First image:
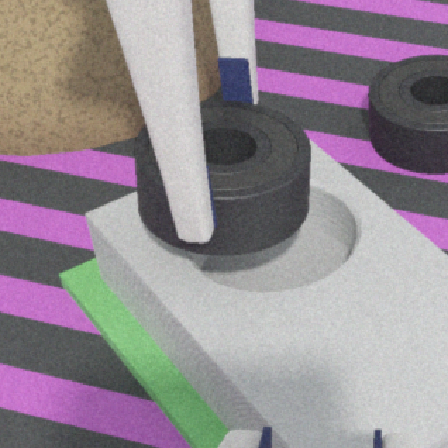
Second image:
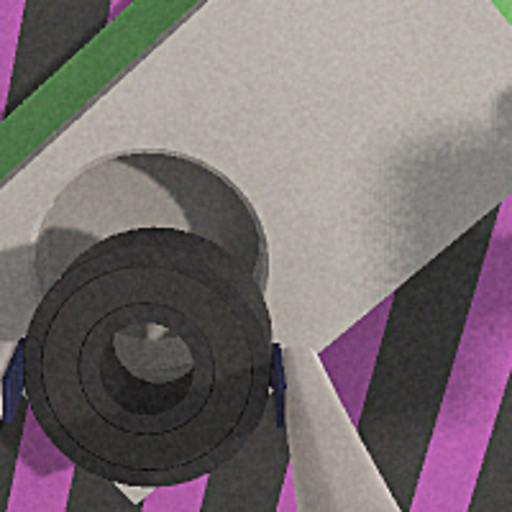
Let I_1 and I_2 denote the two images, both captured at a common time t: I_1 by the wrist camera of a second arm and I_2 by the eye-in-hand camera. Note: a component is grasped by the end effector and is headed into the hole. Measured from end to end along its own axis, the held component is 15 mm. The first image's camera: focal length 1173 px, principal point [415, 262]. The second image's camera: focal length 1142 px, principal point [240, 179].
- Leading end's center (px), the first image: [224, 202]
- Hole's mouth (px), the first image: [272, 230]
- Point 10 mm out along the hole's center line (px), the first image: [269, 197]
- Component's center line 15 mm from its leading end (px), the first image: [223, 147]
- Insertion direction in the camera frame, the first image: [0.00, 0.74, 0.67]
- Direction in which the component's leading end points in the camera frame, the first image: [-0.09, 0.77, 0.63]
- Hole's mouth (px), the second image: [148, 265]
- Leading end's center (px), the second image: [157, 340]
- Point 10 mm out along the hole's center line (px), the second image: [145, 285]
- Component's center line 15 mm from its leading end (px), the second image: [146, 369]
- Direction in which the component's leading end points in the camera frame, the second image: [0.04, -0.15, 0.99]
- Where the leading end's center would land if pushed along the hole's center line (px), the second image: [160, 320]
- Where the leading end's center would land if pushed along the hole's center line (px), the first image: [229, 233]

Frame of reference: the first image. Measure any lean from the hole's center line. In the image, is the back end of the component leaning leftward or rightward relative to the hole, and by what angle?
Rightward, 6°

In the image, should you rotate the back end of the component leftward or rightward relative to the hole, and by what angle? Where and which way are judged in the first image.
Leftward, 6°

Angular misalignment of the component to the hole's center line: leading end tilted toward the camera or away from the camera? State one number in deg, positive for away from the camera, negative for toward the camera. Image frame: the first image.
-2

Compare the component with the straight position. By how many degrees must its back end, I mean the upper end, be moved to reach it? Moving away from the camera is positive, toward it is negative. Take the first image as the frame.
-2°

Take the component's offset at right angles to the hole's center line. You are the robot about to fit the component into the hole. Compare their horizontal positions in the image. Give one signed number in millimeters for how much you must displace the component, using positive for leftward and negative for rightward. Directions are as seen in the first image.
-10.0 mm

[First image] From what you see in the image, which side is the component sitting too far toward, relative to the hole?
The left

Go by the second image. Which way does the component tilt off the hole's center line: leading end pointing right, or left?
Right

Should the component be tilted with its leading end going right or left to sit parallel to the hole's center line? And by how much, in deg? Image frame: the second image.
Left, 4°

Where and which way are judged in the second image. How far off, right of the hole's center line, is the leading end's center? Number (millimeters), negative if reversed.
+3.4

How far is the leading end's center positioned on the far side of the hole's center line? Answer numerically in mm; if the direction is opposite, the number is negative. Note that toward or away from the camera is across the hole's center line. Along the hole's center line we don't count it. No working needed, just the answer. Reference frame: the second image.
+9.5

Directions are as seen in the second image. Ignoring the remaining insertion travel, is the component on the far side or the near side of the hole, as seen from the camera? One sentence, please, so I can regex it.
It is on the far side.
